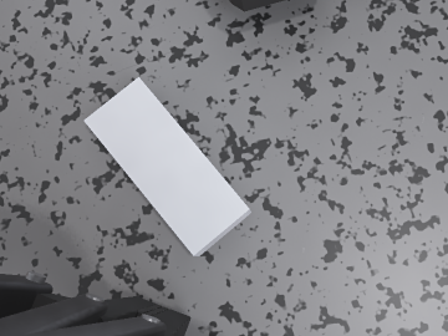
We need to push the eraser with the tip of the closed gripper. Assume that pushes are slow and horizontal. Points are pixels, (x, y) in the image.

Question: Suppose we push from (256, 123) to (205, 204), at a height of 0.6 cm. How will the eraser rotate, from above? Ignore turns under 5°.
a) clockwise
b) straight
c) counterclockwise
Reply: a
